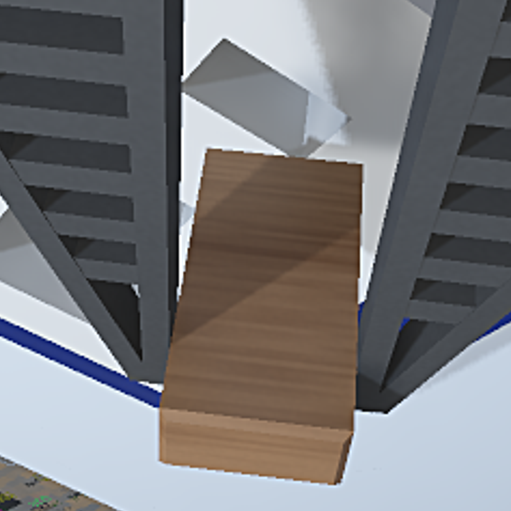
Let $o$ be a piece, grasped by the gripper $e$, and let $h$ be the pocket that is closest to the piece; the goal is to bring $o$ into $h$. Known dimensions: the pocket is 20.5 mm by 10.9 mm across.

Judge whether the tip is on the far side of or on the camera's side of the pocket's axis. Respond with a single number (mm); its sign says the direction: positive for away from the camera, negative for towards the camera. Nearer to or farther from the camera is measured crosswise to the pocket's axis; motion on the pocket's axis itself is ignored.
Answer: 2.2

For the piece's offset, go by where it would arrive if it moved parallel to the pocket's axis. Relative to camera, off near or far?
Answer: Far

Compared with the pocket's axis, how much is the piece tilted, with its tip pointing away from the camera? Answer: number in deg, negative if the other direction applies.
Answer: 5.1

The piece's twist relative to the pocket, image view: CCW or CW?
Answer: CCW
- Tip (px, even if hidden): [281, 180]
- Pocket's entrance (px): [264, 103]
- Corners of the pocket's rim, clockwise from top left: [223, 37], [352, 118], [301, 163], [176, 88]
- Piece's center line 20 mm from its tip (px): [268, 297]
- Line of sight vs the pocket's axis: 42.8°
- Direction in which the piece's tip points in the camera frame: [0.13, -0.75, 0.65]
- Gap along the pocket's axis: 11.0 mm
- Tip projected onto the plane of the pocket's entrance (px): [289, 119]
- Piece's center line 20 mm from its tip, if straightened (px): [264, 307]
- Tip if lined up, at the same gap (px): [255, 164]
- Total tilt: 5.2°
